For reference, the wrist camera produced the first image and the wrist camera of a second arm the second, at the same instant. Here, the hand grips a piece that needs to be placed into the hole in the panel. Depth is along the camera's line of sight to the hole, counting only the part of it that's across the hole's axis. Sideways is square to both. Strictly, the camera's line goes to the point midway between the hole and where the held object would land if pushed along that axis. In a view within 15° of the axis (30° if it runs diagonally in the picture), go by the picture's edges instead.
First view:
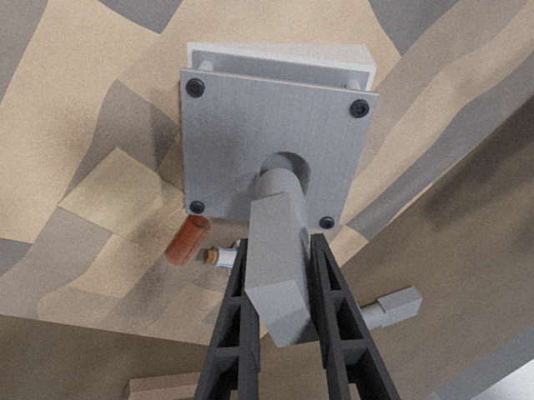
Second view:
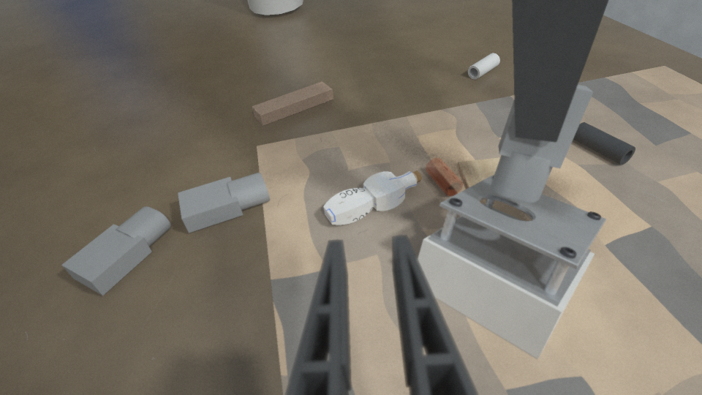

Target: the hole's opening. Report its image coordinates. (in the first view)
(282, 182)

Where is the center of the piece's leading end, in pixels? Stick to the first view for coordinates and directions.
(281, 192)

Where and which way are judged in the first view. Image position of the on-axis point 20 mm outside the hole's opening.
(281, 214)

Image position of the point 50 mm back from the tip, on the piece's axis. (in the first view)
(284, 299)

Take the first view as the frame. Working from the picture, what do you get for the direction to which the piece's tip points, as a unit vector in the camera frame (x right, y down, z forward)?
[0.01, -0.61, 0.79]

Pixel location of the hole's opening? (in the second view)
(506, 207)

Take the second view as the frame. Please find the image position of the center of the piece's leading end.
(513, 193)

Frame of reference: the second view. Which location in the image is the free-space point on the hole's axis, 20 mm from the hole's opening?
(519, 171)

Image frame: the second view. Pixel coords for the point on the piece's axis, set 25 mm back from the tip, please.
(531, 147)

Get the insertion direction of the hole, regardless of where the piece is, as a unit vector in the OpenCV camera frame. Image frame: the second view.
[-0.16, 0.89, 0.43]

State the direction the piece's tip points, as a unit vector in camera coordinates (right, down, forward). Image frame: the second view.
[-0.15, 0.87, 0.47]

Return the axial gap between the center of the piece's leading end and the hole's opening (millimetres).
8.3 mm

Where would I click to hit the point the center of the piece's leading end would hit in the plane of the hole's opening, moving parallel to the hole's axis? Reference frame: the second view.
(508, 207)

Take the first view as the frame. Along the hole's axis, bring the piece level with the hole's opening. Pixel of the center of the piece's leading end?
(282, 180)

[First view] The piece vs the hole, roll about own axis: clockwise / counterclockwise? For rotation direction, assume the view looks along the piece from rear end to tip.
Counterclockwise

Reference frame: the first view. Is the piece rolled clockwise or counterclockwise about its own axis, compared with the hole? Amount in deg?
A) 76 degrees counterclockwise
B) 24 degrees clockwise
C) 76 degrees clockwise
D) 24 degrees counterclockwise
D

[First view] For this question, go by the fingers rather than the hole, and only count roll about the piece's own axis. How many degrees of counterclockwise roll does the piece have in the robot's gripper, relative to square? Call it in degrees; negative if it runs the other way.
14

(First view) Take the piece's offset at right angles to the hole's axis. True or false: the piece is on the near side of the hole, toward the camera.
True

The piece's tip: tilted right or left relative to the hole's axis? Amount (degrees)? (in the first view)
Left, 2 degrees

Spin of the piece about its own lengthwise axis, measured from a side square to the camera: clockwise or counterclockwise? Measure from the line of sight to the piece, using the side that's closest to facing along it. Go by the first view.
Counterclockwise

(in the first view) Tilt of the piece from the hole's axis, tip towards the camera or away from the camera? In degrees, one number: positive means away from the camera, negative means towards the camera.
1
